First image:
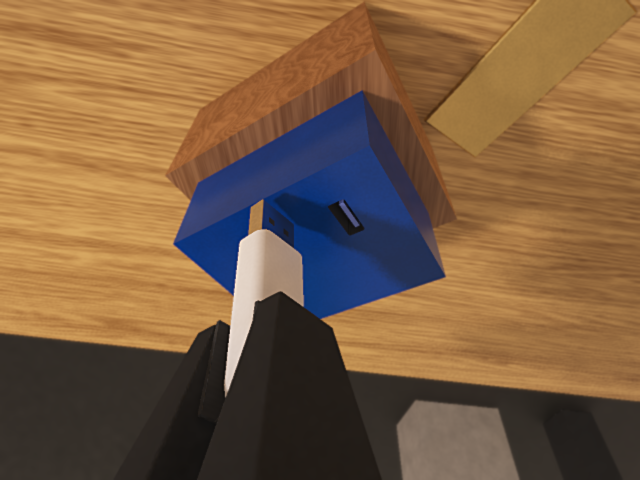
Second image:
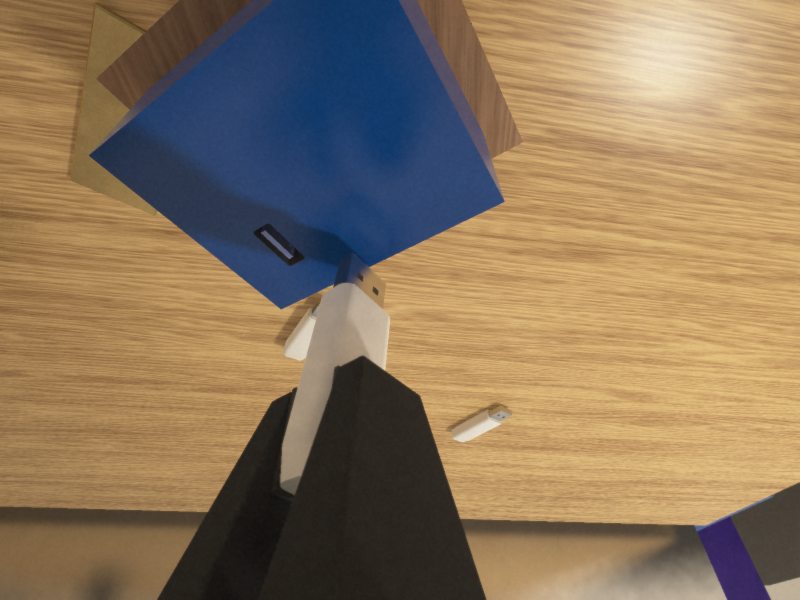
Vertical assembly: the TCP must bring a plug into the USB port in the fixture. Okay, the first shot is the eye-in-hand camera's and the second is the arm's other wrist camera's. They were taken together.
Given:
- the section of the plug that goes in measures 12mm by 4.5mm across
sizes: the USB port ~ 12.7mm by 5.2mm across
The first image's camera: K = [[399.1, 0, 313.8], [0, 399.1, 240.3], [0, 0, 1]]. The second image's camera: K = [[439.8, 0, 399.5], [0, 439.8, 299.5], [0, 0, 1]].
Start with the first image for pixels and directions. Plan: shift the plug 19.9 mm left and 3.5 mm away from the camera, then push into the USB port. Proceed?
Not yet. That move goes the wrong way. Swing the plug's rear end 5° left and 3° towards the camera, pivoting on its tip. Roll it 7° clockwise, as seen from its rear end. Move the plug 19.9 mm right and 3.5 mm away from the camera. Then push it straight in.
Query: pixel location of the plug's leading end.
(272,215)
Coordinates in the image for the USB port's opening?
(346,218)
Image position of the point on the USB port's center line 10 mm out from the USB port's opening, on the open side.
(347,243)
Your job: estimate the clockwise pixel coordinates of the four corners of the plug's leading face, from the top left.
(250,207), (263,198), (294,223), (281,231)
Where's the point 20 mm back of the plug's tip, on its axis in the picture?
(270,276)
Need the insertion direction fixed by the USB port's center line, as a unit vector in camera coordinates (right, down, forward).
[0.03, -0.69, 0.72]
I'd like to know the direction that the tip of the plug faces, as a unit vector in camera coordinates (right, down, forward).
[-0.05, -0.73, 0.68]
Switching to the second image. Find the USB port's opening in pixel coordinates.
(279,245)
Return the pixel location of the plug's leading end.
(363,272)
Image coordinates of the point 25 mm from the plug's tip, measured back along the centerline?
(348,354)
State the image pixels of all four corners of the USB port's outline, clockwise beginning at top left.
(251,232), (268,222), (305,258), (289,266)
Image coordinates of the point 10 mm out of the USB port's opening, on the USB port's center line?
(272,275)
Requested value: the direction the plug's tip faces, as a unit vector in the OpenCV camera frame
[0.06, -0.69, 0.72]
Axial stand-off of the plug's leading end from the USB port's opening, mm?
4.9 mm
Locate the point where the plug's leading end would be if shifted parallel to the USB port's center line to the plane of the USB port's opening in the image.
(364,258)
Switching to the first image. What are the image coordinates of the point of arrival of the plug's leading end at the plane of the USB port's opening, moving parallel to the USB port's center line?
(274,204)
